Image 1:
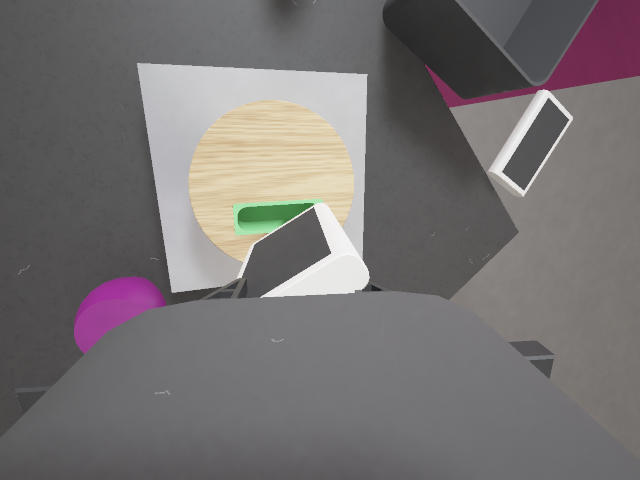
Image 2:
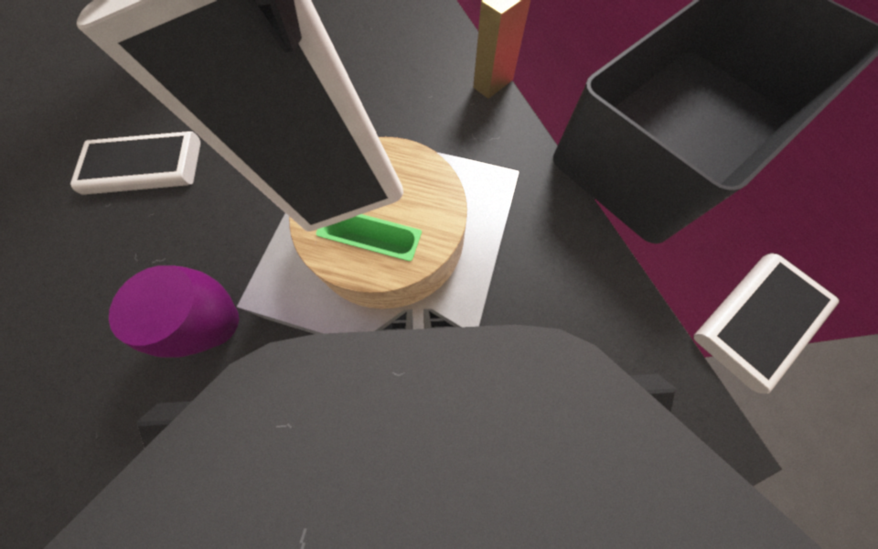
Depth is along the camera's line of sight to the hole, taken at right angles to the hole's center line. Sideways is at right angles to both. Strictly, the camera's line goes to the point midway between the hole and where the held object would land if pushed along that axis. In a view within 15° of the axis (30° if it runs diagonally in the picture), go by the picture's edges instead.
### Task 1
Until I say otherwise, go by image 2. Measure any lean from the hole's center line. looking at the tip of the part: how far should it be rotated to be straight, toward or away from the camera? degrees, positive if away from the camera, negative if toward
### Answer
+8.8°

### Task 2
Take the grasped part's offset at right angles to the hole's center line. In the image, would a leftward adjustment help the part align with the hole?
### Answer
No

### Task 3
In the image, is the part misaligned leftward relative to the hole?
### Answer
Yes

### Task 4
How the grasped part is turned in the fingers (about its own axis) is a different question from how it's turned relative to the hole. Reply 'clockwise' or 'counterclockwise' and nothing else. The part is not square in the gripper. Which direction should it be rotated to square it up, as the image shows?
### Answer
clockwise

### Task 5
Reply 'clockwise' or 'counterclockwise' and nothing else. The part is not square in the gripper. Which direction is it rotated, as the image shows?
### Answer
counterclockwise

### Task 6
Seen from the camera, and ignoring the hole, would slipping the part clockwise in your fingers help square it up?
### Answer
Yes

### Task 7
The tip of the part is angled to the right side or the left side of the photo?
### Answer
It is angled to the right side.

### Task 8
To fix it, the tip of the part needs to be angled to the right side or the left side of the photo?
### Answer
It needs to be angled to the left side.

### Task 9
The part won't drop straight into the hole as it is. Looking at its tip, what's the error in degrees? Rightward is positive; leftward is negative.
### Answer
+8.5°

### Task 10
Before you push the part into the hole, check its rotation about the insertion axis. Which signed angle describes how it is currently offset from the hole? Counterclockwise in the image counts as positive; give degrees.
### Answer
+30.9°

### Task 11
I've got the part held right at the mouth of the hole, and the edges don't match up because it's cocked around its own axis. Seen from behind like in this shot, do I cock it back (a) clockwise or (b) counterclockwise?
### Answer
a

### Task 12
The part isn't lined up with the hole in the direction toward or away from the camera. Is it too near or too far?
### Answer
Too near

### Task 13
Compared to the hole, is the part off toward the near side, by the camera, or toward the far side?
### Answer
Toward the near side, 2 mm.

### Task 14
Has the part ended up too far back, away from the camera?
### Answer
No
